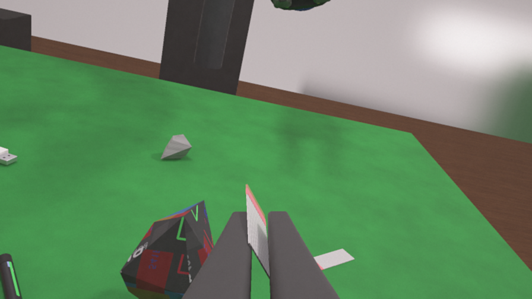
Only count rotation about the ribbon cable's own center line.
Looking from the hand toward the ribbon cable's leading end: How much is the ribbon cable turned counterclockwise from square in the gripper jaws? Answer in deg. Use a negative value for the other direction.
26.6
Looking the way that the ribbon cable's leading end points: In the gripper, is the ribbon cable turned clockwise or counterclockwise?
counterclockwise
